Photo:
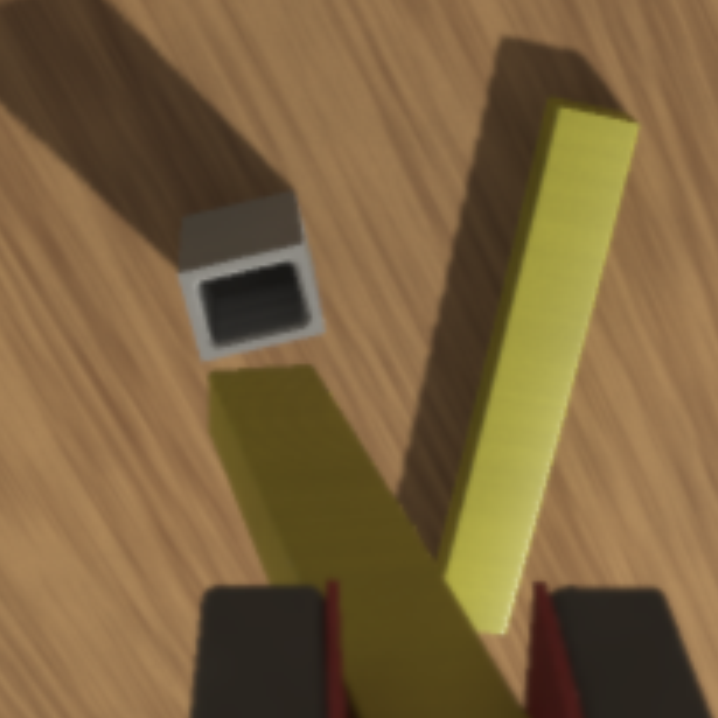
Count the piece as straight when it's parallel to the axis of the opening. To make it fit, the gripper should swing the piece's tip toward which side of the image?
Right

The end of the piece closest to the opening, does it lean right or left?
It leans left.

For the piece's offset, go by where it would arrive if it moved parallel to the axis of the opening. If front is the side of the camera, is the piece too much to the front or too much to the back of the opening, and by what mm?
Too much to the back, 1.3 mm.

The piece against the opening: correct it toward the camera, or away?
toward the camera

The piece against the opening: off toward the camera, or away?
away

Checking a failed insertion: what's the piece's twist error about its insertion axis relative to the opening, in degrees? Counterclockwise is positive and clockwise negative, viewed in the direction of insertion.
-13°
